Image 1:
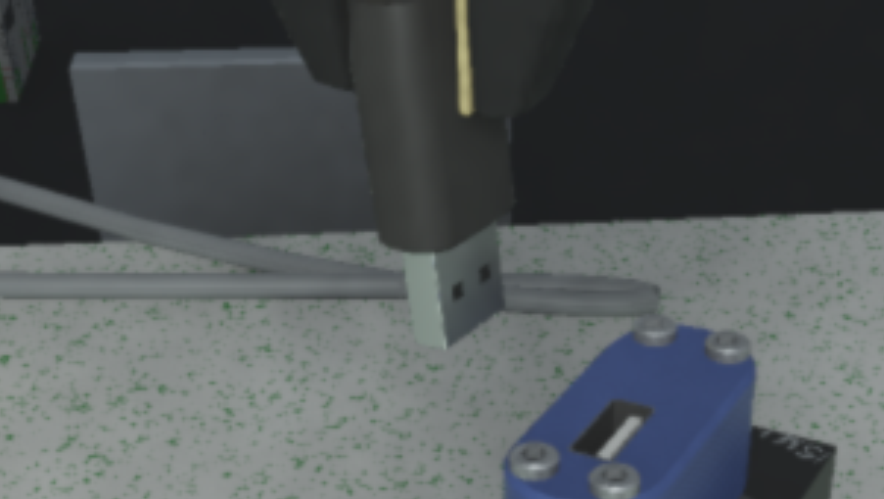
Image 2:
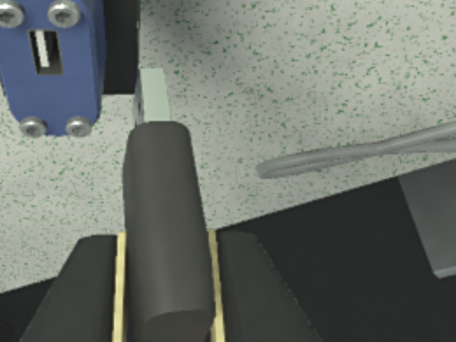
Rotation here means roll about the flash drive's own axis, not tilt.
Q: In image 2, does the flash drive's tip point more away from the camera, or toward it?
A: away
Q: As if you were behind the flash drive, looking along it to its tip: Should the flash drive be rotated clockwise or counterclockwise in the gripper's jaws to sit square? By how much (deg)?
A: counterclockwise, 9°
